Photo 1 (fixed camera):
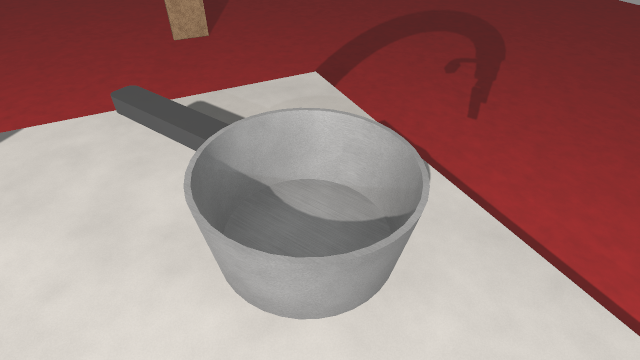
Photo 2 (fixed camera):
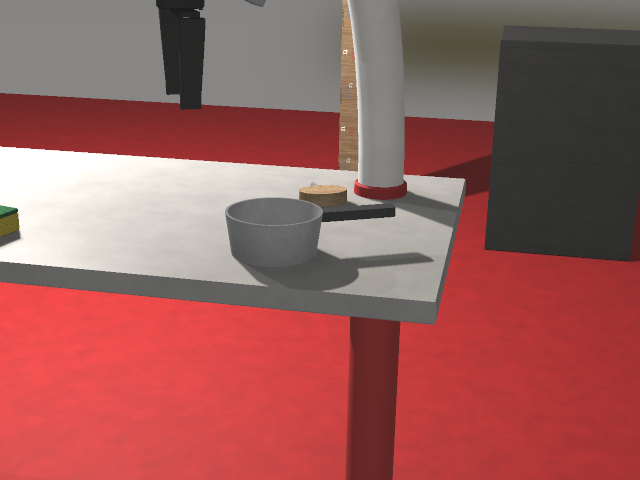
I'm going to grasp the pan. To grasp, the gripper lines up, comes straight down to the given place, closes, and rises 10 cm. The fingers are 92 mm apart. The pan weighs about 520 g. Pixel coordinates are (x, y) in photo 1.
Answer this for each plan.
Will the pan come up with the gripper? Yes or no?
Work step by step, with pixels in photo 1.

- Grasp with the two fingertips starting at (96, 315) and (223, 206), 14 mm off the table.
Way in: a finger hits the pan at (202, 145).
Answer: No
